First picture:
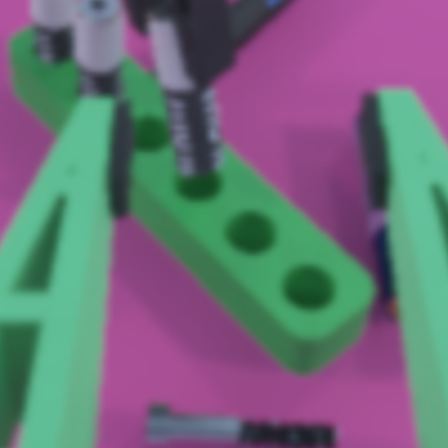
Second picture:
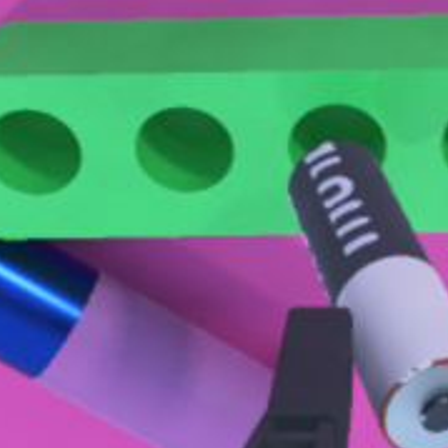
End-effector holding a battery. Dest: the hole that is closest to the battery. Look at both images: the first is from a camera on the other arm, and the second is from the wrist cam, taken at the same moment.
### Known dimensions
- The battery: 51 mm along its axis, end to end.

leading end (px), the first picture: (200, 161)
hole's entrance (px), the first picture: (197, 181)
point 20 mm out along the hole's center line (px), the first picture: (200, 137)
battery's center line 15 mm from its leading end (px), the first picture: (192, 118)
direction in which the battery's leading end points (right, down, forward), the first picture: [0.12, 0.84, 0.52]
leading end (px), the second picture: (334, 181)
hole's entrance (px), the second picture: (337, 147)
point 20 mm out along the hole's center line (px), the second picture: (329, 220)
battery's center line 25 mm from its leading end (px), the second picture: (380, 281)
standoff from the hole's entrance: 8.9 mm
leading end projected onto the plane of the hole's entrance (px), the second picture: (337, 150)
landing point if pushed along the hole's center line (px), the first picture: (199, 180)
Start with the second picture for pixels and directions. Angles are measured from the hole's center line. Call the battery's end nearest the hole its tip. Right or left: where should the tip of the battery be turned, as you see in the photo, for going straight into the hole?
right
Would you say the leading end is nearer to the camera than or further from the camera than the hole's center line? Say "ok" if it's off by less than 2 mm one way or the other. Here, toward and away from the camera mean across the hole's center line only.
ok
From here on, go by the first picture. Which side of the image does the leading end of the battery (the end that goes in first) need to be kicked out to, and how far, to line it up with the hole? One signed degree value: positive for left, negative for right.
11°
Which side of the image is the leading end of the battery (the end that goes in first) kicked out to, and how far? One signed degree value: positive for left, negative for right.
-11°
